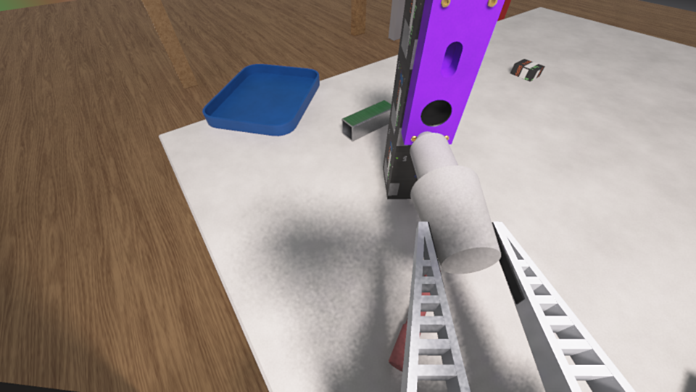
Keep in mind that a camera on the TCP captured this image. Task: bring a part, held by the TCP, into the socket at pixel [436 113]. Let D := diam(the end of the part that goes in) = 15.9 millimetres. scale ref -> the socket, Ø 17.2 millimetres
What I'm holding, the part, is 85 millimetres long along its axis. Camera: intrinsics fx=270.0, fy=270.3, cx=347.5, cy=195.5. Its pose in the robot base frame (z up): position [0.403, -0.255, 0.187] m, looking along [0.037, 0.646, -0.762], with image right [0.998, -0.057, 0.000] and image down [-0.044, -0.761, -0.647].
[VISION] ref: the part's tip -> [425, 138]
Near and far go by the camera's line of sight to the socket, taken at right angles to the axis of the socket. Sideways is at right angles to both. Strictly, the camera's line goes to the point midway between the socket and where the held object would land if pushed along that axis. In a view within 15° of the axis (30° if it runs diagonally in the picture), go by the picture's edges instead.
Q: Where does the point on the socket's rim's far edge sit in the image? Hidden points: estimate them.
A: [439, 124]
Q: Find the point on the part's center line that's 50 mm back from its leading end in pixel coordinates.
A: [447, 198]
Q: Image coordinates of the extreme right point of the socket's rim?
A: [450, 107]
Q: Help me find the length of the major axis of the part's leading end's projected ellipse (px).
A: 18 px
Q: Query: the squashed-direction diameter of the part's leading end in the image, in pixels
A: 13 px
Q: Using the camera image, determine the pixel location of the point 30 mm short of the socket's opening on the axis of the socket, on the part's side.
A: [449, 146]
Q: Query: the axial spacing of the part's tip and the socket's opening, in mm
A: 2.5 mm
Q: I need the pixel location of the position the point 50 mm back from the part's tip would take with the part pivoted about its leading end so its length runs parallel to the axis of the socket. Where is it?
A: [444, 199]
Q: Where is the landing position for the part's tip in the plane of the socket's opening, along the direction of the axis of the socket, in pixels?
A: [424, 136]
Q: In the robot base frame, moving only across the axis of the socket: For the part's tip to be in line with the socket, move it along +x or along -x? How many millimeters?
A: +x, 3.6 mm
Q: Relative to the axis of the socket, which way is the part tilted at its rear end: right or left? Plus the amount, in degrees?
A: Right, 1.4°
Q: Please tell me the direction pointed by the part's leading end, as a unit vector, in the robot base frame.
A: [0.01, 1.00, -0.01]
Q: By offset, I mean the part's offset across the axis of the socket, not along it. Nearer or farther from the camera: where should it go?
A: nearer
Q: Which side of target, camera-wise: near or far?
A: Far.
